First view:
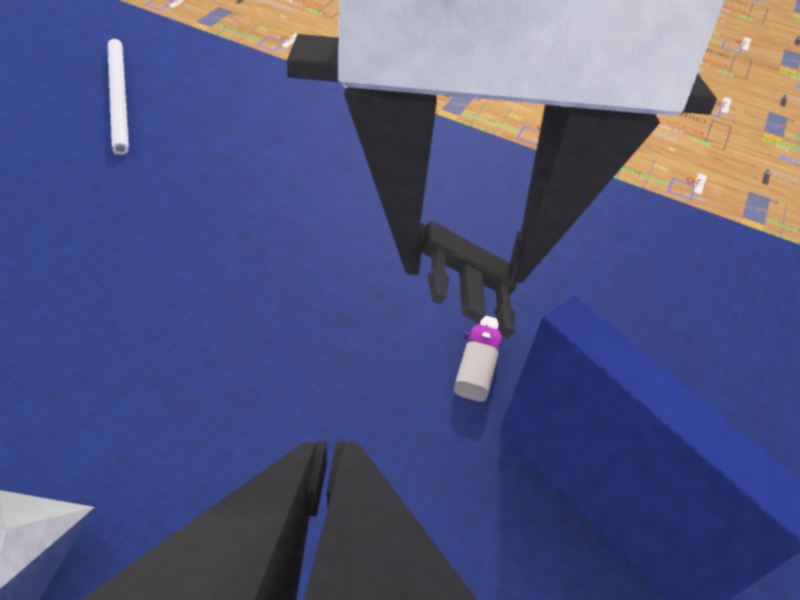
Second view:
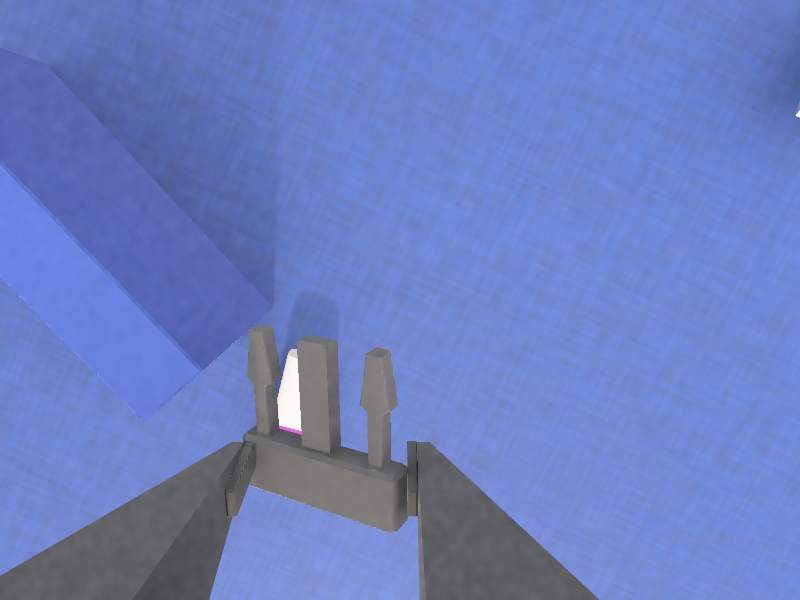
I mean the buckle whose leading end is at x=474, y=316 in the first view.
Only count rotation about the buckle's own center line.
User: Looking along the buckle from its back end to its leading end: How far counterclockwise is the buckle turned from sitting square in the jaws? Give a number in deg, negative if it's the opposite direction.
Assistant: 28
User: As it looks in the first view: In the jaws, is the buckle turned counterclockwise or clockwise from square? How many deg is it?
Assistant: Clockwise, 28°
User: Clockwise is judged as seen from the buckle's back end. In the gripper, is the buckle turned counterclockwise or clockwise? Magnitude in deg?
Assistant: Counterclockwise, 28°
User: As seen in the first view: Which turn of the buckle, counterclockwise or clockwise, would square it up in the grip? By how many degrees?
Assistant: Counterclockwise, 28°
